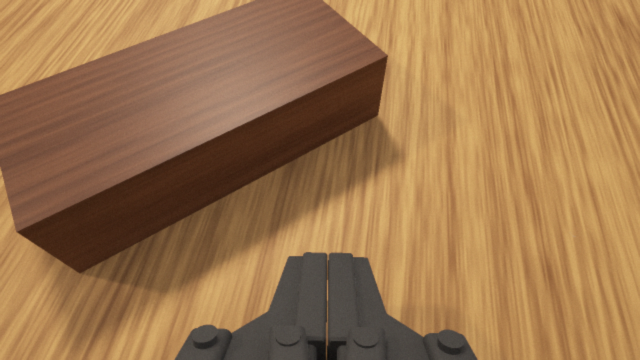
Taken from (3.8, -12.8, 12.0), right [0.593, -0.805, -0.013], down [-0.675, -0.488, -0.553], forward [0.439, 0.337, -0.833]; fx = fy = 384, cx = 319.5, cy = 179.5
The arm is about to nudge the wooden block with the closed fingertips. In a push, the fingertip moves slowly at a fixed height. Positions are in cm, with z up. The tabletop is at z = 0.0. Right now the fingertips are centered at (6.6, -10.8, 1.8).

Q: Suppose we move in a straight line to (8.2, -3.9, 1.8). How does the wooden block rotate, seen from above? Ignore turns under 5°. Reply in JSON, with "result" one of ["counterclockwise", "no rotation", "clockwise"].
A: {"result": "clockwise"}

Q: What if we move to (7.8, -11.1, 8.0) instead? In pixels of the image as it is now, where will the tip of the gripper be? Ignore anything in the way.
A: (392, 89)
